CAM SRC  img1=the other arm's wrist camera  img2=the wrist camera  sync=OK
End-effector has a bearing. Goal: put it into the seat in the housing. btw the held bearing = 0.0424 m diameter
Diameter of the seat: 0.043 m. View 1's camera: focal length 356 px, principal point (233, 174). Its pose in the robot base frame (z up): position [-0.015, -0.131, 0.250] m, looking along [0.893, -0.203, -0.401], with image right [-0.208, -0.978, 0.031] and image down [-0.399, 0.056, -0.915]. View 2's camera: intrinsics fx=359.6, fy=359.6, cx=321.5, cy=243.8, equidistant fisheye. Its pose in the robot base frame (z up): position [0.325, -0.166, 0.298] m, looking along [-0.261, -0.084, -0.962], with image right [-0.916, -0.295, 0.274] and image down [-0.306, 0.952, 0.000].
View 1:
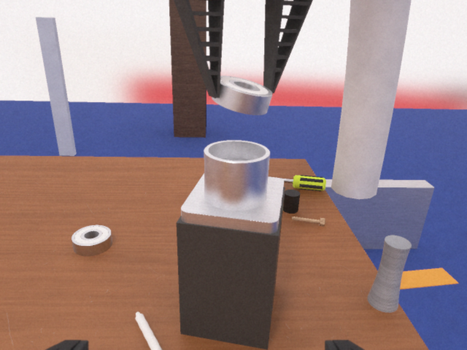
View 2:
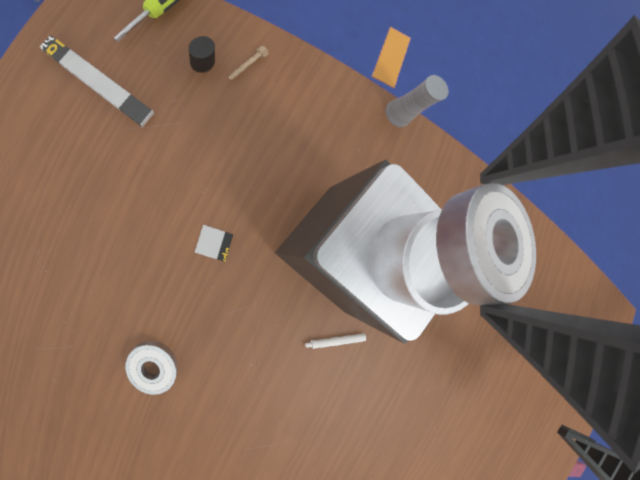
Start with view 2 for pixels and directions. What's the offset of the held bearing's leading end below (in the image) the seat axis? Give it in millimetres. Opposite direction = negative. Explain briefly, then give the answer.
Leading end at (476, 247), seat at (448, 262)
Gap along the axis ≈ 32.0 mm
Pushed straight in, it lands at (430, 247)
Its miss has a component of 14.1 px toward the top of the picture
Scale that way ≈ 2.2 px/mm
Offset = 14.1 / 2.2 = 6.4 mm
So: -6.4
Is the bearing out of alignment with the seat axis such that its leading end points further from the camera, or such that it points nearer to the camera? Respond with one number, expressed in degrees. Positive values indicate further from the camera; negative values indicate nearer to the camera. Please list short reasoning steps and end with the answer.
Leading end at (476, 247)
10 mm back along its center line: (497, 243)
If it were straight, that would be at (494, 248)
The difference has a component of 3.3 px further from the camera
At about 2.0 px/mm, that's 3.3 / 2.0 = 1.6 mm
Its rear end leans asin(1.6 / 10) = 9° that way, so its leading end points nearer to the camera
So: -9
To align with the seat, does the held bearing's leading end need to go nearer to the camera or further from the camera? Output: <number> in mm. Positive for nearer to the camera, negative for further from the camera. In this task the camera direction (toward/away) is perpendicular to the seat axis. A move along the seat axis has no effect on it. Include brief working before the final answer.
View 2: leading end at (476, 247), seat at (448, 262)
View 1: leading end at (239, 103), seat at (237, 150)
Let g be the gap along the axis, d the offset away from view 2's camera, and s the offset downward in view 2
s ≈ -6.4 mm
In view 2 it looks 10.1 mm out along the axis: 0.59 g + 0.81 d + 0.03 s = 10.1
In view 1 it looks 34.4 mm out along the axis: 0.94 g - 0.3 d - 0.16 s = 34.4
Solving: g = 32.1 mm, d = -10.7 mm
So: -10.7
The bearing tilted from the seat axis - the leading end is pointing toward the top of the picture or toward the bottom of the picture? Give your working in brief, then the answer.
Leading end at (476, 247)
10 mm back along its center line: (497, 243)
If it were straight, that would be at (494, 248)
The difference has a component of 4.8 px toward the top of the picture
At about 2.86 px/mm, that's 4.8 / 2.86 = 1.7 mm
Its rear end leans asin(1.7 / 10) = 10° that way, so its leading end points toward the bottom of the picture
So: down
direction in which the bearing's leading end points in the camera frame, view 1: [-0.25, 0.86, 0.45]
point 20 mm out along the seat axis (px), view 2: (476, 264)
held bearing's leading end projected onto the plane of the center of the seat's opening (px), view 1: (237, 144)
